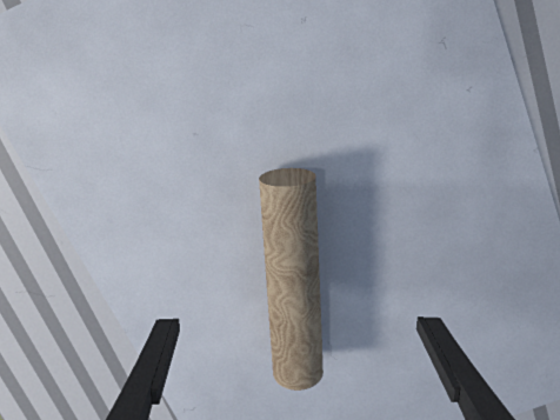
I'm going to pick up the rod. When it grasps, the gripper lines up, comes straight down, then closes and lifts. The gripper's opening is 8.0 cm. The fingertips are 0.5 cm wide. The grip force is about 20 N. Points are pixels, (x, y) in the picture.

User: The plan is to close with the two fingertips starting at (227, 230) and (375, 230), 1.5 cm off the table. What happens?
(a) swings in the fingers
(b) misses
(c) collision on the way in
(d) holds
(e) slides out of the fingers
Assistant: d
